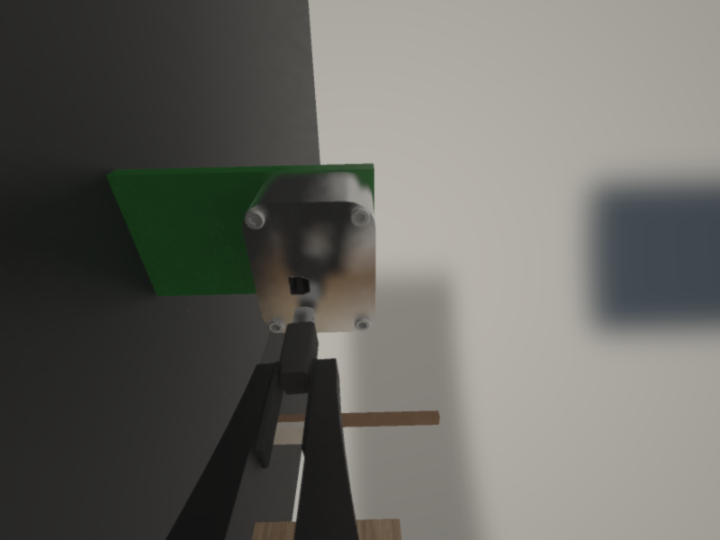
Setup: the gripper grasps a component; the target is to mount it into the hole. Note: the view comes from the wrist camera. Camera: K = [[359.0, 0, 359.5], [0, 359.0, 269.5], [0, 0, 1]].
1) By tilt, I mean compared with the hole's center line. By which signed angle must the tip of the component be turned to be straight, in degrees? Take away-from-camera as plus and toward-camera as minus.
-2°
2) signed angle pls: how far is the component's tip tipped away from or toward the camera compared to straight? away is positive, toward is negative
+2°
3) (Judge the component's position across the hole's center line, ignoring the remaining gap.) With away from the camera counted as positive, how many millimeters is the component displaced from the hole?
11.9 mm
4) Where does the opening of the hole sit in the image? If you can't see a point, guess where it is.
[299, 285]
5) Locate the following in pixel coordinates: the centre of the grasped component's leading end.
[306, 314]
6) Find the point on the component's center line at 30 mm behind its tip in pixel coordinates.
[297, 370]
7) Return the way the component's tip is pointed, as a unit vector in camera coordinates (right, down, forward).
[-0.03, -0.53, 0.85]
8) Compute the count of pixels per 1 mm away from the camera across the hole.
2.0
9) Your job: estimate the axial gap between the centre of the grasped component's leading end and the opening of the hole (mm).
2.4 mm
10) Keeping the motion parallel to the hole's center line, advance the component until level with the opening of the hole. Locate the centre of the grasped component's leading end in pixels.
[306, 310]
